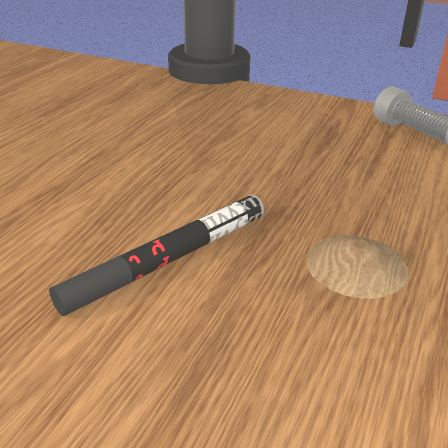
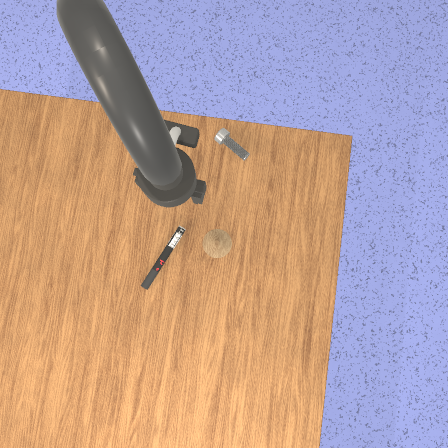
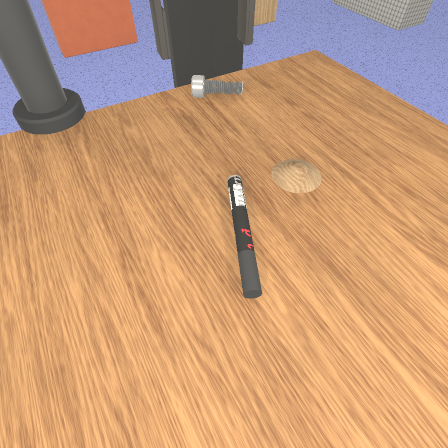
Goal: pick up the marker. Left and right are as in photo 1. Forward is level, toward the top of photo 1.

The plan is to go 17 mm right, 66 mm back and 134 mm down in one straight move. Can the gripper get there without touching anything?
No.
